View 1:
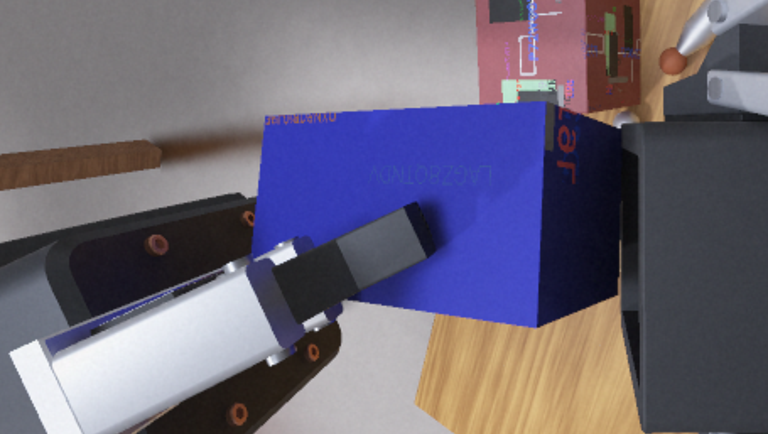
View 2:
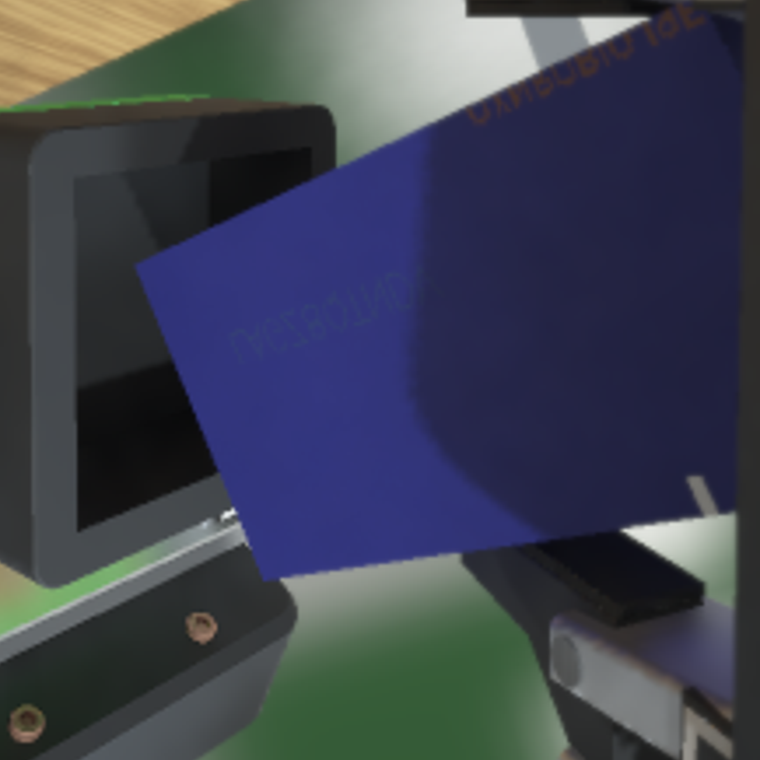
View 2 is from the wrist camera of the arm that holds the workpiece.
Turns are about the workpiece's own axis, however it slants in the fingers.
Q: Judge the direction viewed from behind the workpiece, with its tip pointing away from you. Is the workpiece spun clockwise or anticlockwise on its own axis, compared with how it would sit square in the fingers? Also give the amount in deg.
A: Anticlockwise, 8 degrees
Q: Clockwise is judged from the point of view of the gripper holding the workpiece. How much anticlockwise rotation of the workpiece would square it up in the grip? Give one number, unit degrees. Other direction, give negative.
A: -8
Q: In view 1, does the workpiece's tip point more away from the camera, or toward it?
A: Toward
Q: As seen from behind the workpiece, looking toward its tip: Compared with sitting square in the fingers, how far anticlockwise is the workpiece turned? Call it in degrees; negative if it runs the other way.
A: 8
